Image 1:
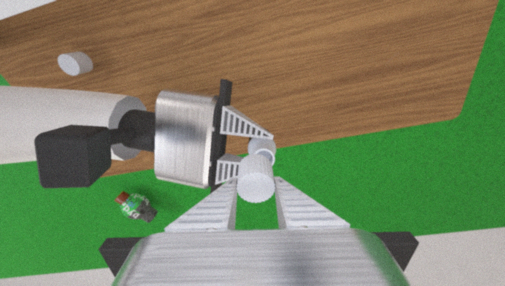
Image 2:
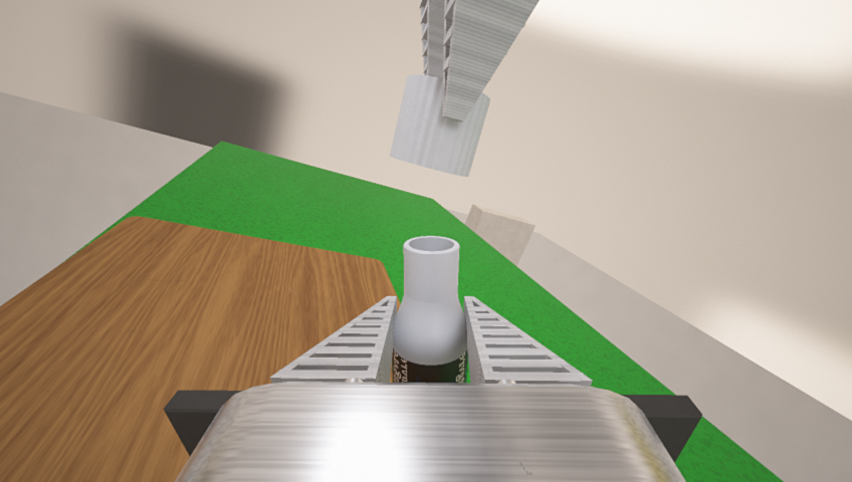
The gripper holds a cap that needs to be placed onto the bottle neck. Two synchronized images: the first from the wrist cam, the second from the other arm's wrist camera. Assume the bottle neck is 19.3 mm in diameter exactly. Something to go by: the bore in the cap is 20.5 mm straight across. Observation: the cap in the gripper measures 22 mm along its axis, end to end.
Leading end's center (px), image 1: [255, 168]
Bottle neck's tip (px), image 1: [263, 159]
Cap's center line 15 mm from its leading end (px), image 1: [255, 181]
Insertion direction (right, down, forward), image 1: [0.00, -0.23, 0.97]
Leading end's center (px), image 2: [429, 166]
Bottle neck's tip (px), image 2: [431, 243]
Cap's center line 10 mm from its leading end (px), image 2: [438, 132]
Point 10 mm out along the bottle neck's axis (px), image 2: [431, 215]
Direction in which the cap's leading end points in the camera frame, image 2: [-0.25, 0.93, 0.26]
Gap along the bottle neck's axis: 26.8 mm
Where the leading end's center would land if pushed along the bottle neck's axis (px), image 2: [428, 251]
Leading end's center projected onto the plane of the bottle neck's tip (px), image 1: [255, 157]

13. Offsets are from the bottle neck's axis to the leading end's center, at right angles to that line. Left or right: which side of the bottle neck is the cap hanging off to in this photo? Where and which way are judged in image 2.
left

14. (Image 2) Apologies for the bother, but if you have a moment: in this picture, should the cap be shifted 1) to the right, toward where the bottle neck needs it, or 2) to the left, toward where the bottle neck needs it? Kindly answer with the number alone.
1

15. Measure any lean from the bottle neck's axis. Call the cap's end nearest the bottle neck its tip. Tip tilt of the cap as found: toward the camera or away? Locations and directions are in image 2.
As found, the tip is tilted 2° toward the camera.

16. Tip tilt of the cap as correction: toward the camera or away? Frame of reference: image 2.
As correction, the tip should be tilted 2° away from the camera.

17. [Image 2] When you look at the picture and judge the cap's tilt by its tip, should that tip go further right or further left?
The tip should go further right.

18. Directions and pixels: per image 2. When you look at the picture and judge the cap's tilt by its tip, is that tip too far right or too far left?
The tip is too far left.

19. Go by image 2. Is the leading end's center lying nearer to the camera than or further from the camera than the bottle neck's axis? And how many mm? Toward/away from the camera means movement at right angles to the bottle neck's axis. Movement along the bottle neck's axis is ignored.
7.6 mm nearer

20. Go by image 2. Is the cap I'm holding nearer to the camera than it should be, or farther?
It's nearer than it should be.
